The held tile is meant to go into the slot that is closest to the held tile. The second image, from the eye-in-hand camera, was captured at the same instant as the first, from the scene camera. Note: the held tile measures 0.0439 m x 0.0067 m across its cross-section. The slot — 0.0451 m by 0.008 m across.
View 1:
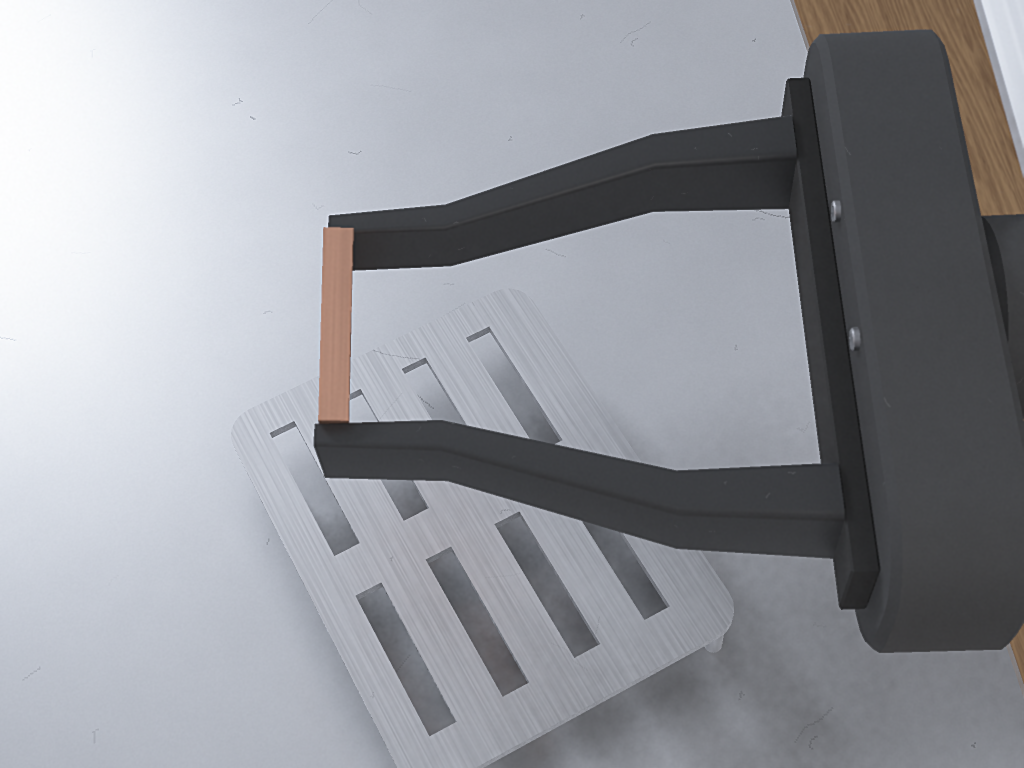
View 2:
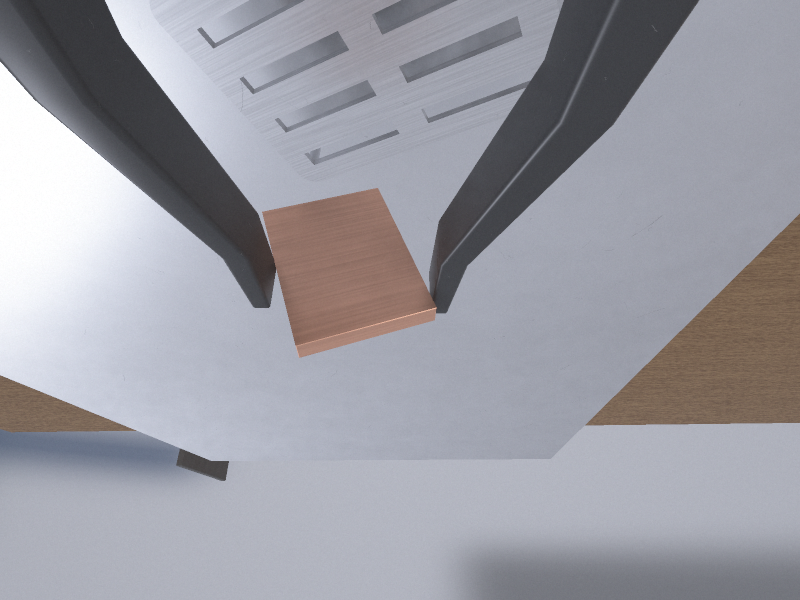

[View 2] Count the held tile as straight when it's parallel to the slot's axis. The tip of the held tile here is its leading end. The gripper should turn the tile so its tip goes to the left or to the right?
So the tip goes to the right.

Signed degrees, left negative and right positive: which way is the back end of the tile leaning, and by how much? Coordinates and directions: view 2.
+17.2°

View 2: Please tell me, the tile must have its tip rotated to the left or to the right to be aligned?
To the right.

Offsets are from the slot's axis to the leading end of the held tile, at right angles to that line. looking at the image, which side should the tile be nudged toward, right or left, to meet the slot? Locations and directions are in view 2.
left

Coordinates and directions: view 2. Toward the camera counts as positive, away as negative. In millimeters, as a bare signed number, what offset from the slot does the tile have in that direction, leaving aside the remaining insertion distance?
-4.5

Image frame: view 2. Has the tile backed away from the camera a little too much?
Yes

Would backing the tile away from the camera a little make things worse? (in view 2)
Yes

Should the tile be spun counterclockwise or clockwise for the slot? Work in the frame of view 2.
Counterclockwise

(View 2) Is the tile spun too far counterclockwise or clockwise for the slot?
Clockwise

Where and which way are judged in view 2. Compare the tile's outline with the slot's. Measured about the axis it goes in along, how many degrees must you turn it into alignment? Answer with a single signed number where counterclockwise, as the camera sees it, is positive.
+28.0 degrees

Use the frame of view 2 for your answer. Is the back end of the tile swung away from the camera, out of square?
No

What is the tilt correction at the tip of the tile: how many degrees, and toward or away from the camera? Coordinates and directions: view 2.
13.1° toward the camera
